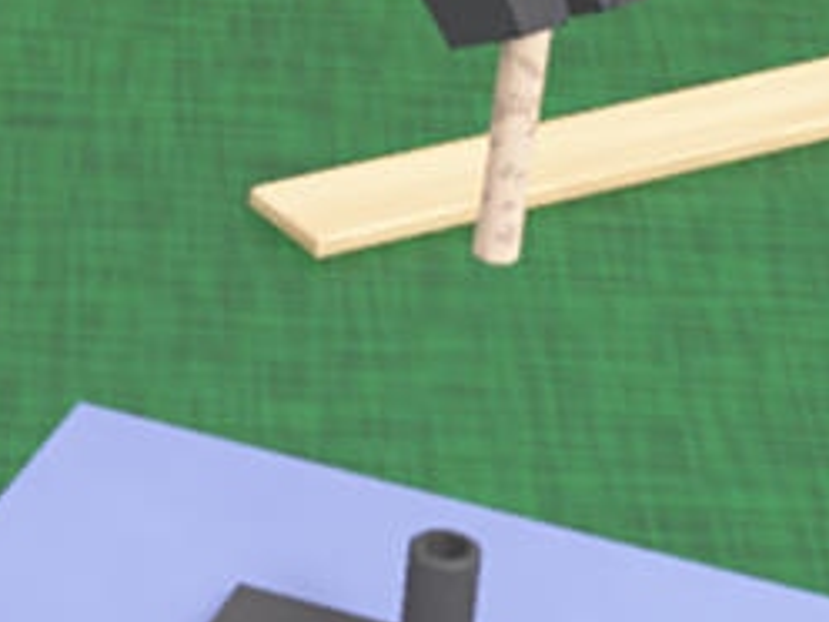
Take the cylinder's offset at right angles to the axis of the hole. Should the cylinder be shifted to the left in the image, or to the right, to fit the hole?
It should be shifted to the left.
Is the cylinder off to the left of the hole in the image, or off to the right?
It's off to the right.
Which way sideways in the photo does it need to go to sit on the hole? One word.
left
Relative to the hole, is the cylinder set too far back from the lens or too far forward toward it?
Too far forward toward the lens, 1.5 mm.
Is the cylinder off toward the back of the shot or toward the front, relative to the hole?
Toward the front
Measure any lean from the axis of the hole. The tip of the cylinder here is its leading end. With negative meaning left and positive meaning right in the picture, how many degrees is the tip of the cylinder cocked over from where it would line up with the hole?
-1.7°
